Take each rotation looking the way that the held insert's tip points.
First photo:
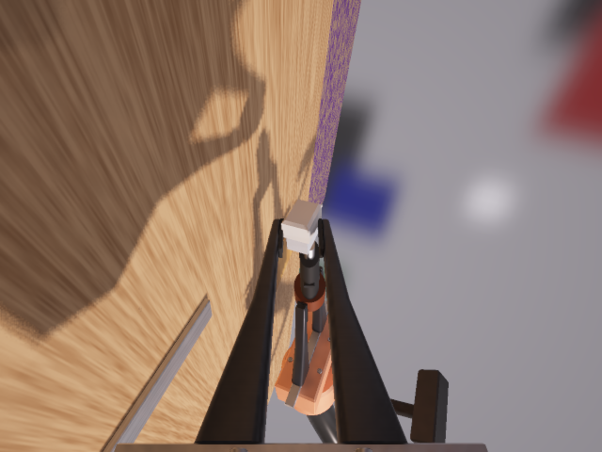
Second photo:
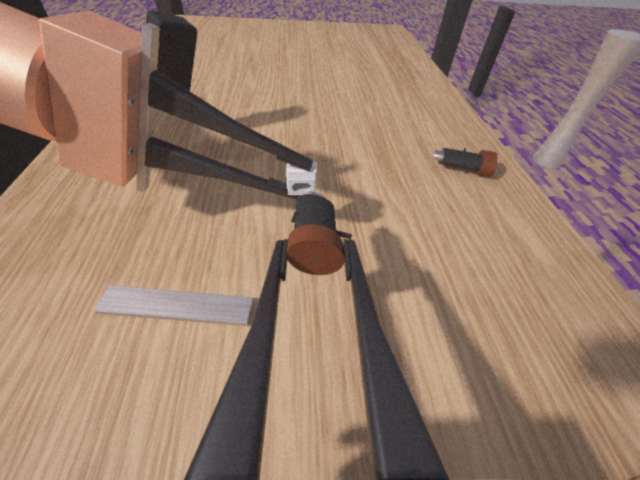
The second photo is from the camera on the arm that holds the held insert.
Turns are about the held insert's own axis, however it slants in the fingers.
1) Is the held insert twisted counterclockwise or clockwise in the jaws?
Clockwise
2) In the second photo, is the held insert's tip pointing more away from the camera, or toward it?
Away
